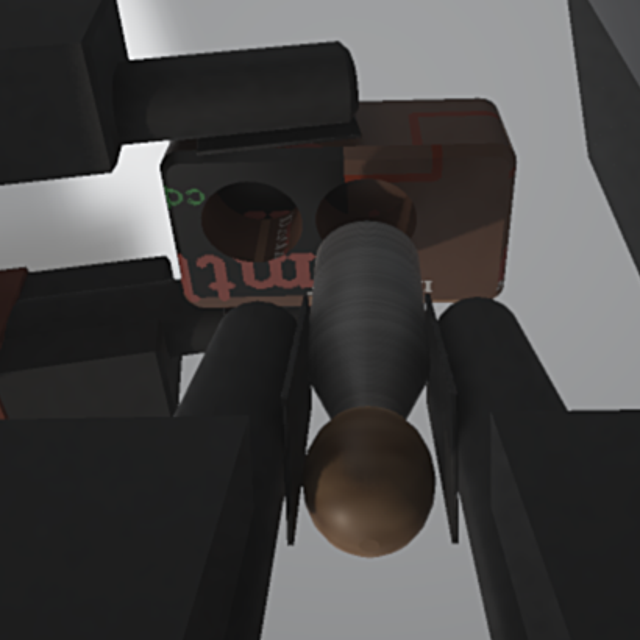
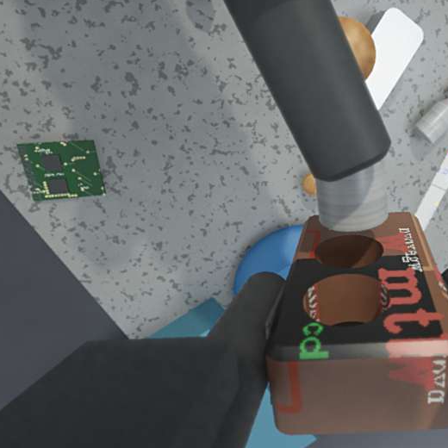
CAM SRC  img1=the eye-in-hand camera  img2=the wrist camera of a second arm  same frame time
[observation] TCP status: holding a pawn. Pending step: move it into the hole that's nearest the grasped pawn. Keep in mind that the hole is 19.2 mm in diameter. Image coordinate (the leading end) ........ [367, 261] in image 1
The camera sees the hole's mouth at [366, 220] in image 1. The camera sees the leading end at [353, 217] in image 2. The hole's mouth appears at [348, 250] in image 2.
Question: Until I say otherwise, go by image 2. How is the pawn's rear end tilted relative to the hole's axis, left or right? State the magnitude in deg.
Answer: Left, 2°
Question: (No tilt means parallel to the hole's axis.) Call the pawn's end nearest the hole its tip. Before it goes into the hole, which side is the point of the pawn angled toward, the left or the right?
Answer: It's angled toward the right.
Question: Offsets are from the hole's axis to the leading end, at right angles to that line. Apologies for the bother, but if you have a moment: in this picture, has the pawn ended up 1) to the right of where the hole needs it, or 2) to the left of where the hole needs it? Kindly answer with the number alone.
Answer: 1
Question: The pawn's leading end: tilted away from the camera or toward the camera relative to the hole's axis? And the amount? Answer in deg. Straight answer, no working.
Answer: Away, 1°
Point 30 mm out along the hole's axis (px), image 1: [369, 344]
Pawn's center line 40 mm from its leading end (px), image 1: [368, 467]
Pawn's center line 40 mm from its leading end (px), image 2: [341, 61]
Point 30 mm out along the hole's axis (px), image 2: [344, 143]
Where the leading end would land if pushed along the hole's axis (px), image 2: [355, 249]
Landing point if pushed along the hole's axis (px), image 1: [366, 228]
